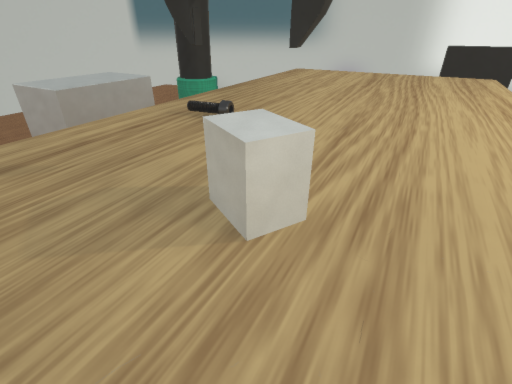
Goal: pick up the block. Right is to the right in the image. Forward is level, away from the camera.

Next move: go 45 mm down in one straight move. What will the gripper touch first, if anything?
Nothing
